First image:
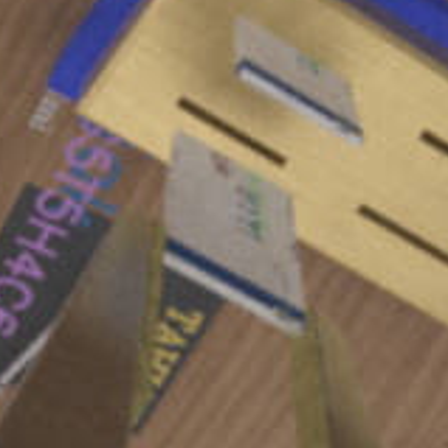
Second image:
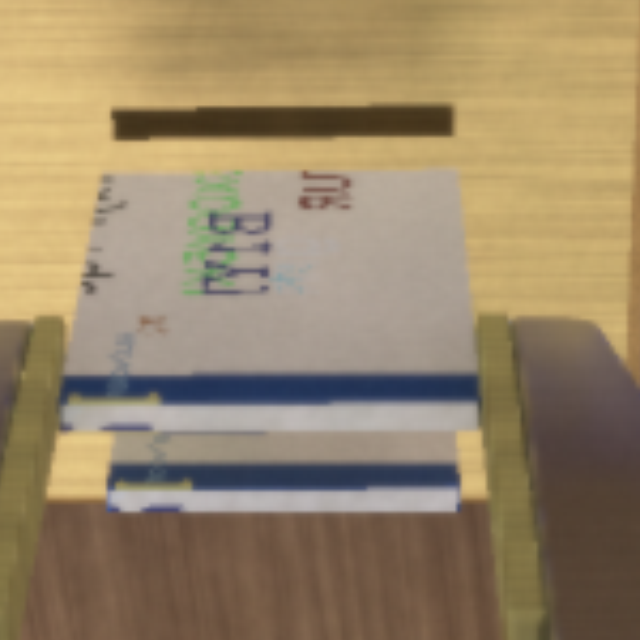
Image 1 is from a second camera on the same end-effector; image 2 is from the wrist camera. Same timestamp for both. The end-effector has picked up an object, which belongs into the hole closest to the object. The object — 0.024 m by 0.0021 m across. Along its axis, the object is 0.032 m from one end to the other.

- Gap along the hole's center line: 11 mm
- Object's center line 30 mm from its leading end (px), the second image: [269, 400]

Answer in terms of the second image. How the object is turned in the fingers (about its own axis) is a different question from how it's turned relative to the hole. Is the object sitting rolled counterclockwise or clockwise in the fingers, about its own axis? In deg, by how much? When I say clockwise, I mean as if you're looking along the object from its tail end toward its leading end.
0.0 degrees
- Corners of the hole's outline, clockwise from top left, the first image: [181, 95], [289, 159], [281, 168], [174, 105]

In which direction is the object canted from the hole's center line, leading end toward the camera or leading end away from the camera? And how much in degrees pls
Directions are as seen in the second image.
0.0 degrees

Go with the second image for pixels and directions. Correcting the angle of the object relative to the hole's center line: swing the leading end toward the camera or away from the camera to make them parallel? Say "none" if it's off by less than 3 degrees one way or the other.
none
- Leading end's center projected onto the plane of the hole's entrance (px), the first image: [232, 132]
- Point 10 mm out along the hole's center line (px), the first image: [232, 163]
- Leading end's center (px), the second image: [279, 184]
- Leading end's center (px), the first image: [232, 165]
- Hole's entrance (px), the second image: [282, 122]

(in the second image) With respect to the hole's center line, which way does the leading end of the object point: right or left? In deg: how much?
0.0 degrees
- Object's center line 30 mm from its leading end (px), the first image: [233, 285]
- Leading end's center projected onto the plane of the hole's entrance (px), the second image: [282, 122]
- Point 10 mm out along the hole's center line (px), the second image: [279, 180]
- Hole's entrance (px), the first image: [232, 132]
